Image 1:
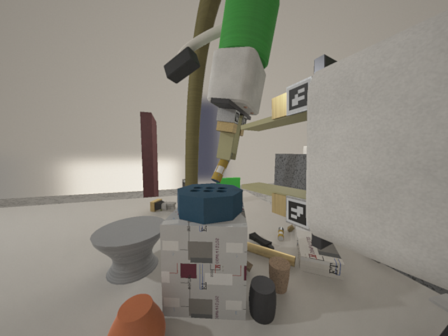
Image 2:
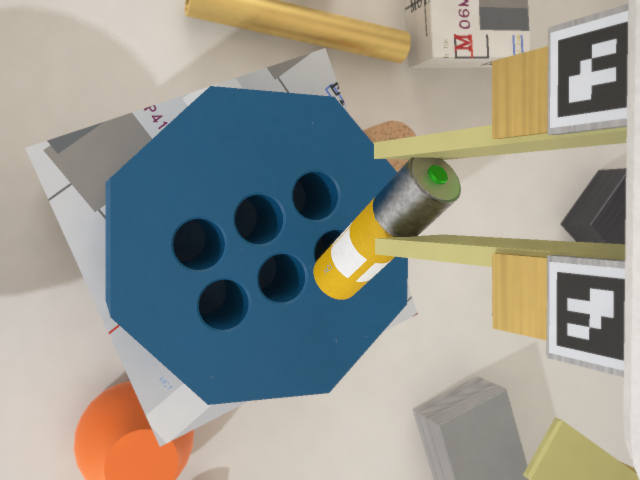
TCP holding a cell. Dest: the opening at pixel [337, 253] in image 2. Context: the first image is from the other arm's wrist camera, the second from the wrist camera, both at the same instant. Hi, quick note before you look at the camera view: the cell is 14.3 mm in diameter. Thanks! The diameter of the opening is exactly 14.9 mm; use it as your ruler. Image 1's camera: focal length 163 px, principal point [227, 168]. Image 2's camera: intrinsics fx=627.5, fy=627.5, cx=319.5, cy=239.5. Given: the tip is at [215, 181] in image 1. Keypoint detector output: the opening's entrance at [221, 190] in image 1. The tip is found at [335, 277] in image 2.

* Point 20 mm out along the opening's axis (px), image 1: [221, 177]
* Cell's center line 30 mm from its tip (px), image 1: [223, 163]
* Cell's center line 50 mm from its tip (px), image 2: [436, 176]
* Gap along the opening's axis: 1.49 cm
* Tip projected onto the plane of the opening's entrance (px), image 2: [316, 272]
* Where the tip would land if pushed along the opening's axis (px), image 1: [215, 191]

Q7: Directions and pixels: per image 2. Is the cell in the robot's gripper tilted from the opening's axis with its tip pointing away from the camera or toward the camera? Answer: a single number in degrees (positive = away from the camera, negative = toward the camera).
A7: -1

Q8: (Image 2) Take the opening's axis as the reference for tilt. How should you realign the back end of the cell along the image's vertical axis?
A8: Tilt it down

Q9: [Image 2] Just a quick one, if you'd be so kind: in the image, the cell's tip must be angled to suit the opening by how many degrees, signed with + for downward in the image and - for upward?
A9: -35°

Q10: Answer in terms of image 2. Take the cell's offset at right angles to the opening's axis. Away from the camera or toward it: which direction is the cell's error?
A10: Toward the camera.

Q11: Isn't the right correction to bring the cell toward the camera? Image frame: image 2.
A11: No

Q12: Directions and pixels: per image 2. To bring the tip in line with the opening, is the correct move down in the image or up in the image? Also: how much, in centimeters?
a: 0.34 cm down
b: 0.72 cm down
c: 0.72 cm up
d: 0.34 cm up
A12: c

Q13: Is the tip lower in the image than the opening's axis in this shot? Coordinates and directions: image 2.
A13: Yes

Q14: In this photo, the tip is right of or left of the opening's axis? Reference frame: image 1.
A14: Left

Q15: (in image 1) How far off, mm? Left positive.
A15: 8.7 mm
